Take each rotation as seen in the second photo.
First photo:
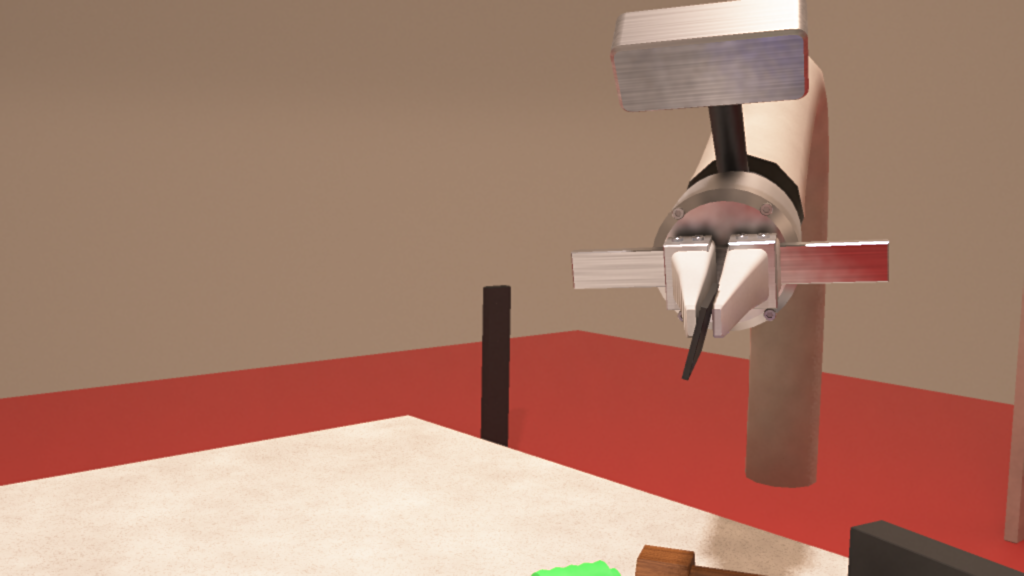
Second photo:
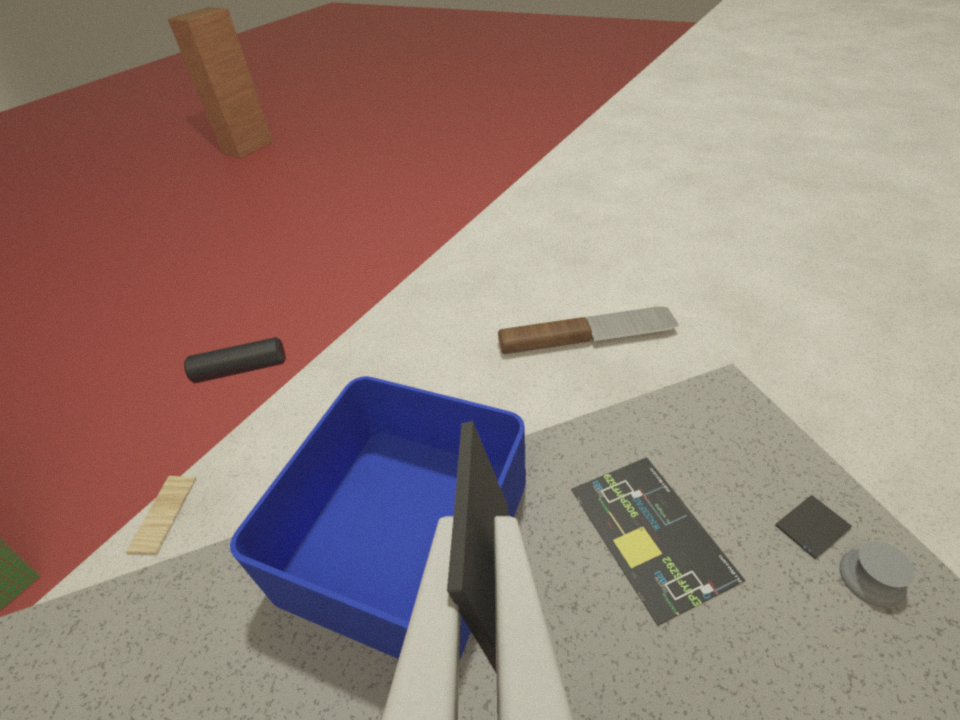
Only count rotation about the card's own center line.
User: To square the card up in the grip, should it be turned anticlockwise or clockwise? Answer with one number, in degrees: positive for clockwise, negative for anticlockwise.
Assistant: 17
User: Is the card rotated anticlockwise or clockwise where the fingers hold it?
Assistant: Anticlockwise
